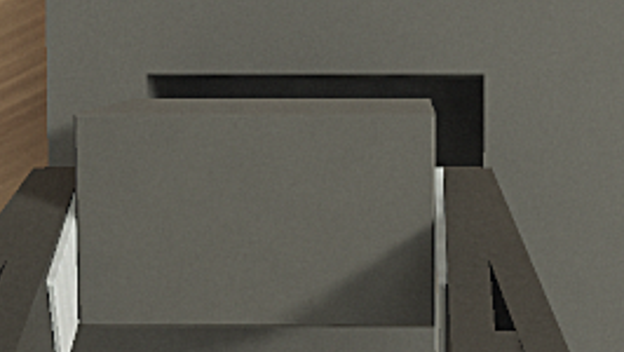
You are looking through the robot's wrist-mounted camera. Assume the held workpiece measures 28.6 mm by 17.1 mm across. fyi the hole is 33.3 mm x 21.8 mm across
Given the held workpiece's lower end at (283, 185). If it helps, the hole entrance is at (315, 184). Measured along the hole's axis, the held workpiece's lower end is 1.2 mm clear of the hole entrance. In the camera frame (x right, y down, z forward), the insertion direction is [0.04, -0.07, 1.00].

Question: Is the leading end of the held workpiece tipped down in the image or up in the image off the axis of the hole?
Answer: up
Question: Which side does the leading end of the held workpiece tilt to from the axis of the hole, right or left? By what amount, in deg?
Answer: 3 deg left
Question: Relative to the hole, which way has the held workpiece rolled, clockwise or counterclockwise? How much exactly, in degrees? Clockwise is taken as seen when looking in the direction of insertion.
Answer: 0 deg
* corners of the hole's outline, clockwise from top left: (146, 74), (484, 74), (483, 295), (148, 293)
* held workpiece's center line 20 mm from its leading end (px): (268, 204)
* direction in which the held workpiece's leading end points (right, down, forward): [0.00, -0.12, 0.99]
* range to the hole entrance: 18.0 cm
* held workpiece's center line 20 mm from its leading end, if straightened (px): (258, 192)
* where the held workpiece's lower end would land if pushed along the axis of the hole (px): (285, 184)
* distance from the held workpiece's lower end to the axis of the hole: 3.0 mm
